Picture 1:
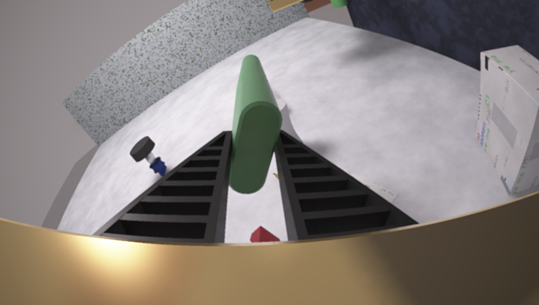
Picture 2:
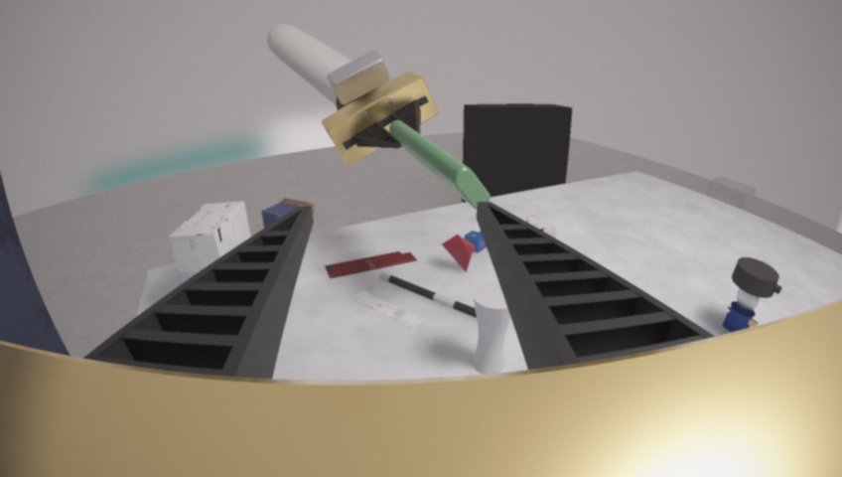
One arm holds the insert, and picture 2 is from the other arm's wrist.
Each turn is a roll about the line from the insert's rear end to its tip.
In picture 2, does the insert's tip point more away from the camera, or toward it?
toward
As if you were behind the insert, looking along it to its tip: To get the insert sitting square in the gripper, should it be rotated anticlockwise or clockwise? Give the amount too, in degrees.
13.5° anticlockwise
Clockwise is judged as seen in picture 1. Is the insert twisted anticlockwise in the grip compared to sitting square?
no
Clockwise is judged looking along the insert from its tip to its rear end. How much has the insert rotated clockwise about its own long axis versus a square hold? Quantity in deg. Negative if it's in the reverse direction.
-13.5
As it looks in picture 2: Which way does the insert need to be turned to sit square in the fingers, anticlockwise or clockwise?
clockwise
